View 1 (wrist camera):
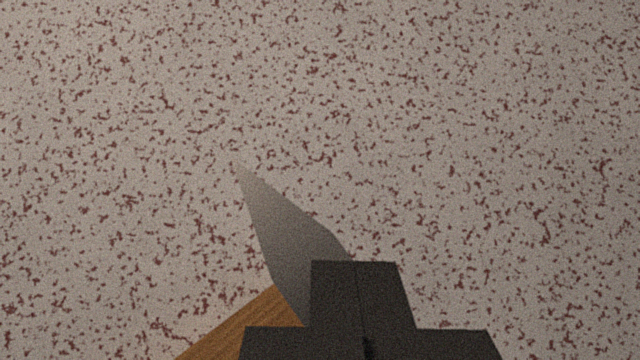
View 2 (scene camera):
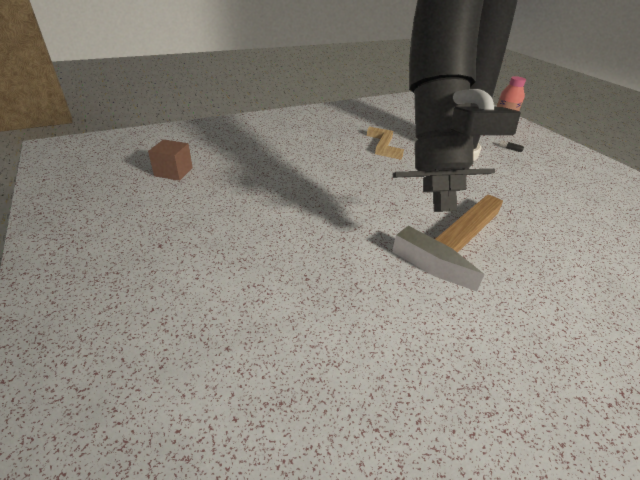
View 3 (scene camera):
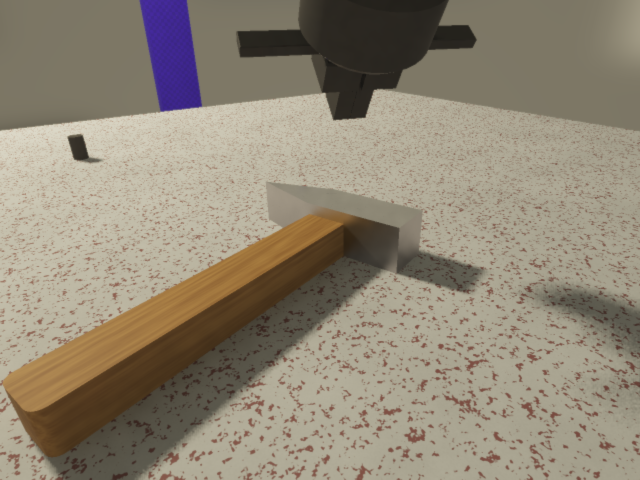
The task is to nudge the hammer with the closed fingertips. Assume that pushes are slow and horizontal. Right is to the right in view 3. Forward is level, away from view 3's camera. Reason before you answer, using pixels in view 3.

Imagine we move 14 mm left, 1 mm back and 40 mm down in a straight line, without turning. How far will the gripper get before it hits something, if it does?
Path of the gripper's tip: (344, 107) to (323, 172)
Height above the table: 89 mm to 49 mm
Nothing is in the way.
Answer: All the way
